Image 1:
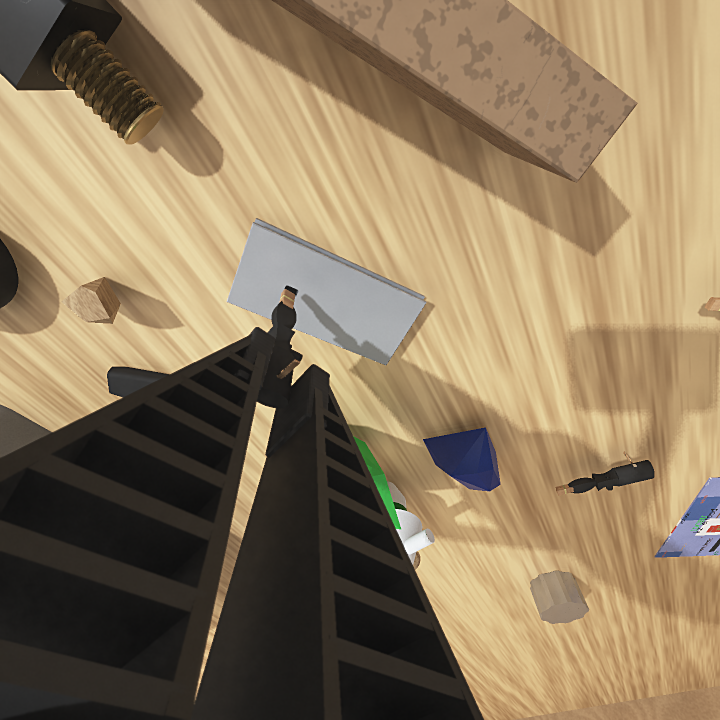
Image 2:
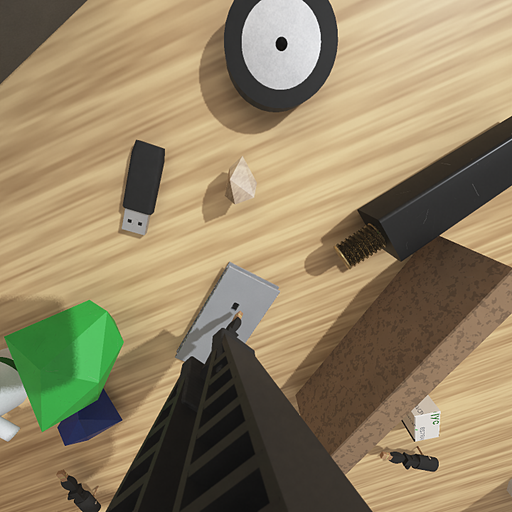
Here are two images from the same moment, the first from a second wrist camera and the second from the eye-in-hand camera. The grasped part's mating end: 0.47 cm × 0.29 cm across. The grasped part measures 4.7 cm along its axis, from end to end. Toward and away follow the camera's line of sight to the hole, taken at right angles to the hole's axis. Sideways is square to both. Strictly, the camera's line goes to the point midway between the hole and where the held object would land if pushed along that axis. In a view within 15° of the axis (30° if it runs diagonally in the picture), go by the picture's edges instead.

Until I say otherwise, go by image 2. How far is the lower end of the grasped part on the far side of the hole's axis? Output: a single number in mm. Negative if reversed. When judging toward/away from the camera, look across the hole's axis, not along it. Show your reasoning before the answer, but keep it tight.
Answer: Image 2: tip at [239, 314], hole at [234, 306]
Image 1: tip at [288, 293], hole at [291, 291]
Let g be the gap along the axis, d the offset away from image 2's camera, and s the offset to the right in image 2
s ≈ 2.4 mm
In image 2 it looks 4.2 mm out along the axis: 0.52 g + 0.86 d - 0.01 s = 4.2
In image 1 it looks 1.2 mm out along the axis: 0.44 g - 0.36 d - 0.82 s = 1.2
Solving: g = 7.5 mm, d = 0.4 mm
=> 0.4
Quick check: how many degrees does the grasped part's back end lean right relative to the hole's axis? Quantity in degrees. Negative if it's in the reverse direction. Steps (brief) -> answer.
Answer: Tip at [239, 314]
10 mm back along its center line: [234, 323]
If it were straight, that would be at [239, 324]
The difference has a component of 4.7 px left
At about 1.87 px/mm, that's 4.7 / 1.87 = 2.5 mm
Its back end leans asin(2.5 / 10) = 14° that way, so its tip points right
=> -14
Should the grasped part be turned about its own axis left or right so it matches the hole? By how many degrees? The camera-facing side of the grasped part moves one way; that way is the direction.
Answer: Left, 15 deg
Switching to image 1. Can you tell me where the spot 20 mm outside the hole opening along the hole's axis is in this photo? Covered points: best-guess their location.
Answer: [283, 315]
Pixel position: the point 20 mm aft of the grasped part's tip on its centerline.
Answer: [281, 332]
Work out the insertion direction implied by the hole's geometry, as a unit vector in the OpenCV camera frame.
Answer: [-0.02, -0.57, 0.82]
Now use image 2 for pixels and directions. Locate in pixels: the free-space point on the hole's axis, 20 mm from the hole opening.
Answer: [234, 326]
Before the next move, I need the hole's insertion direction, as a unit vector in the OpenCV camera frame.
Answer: [-0.06, -0.36, 0.93]
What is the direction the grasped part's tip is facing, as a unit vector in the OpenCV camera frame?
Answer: [0.19, -0.32, 0.93]
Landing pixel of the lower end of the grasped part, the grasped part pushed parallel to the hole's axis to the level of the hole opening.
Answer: [239, 307]
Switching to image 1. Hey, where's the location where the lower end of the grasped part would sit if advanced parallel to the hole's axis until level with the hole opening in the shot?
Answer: [290, 285]
